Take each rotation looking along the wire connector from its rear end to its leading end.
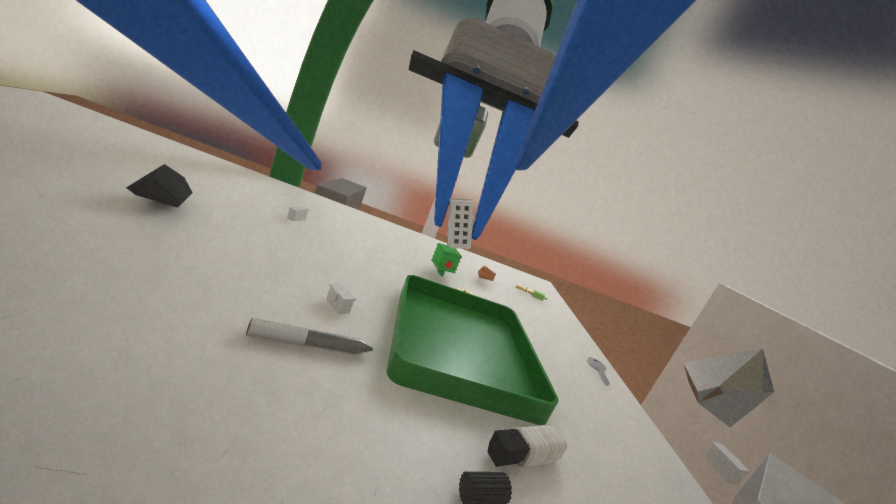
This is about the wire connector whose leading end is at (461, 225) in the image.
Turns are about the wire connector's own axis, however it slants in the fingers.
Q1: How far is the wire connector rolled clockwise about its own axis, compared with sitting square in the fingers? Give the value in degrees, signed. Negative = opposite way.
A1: 17.8

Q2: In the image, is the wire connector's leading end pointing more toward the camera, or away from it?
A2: toward
